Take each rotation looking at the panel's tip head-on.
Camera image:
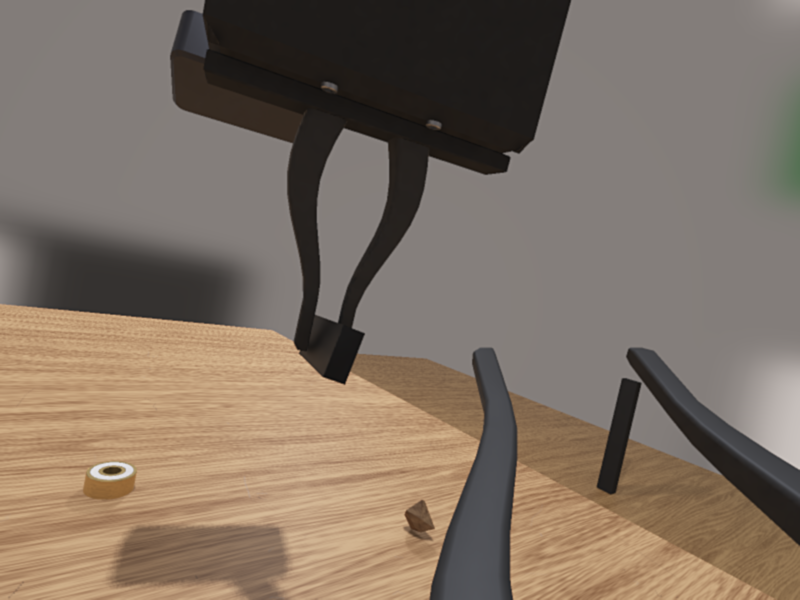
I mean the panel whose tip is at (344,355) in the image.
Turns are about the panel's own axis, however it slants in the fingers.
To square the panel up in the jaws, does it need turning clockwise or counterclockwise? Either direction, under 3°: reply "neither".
counterclockwise
